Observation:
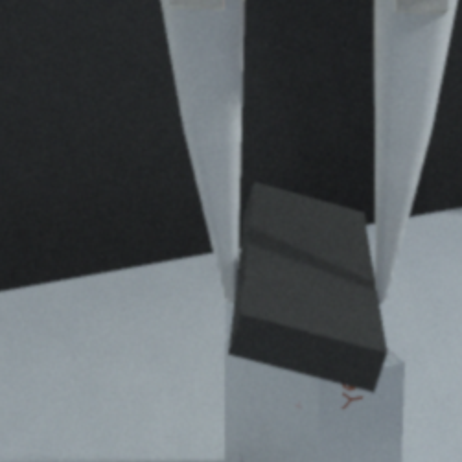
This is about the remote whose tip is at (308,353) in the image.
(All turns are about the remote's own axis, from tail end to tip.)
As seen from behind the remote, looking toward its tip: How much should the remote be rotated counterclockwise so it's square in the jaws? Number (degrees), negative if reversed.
-16

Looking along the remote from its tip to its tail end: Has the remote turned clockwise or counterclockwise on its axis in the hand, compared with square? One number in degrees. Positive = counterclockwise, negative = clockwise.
-16

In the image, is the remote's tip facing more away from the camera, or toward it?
Toward
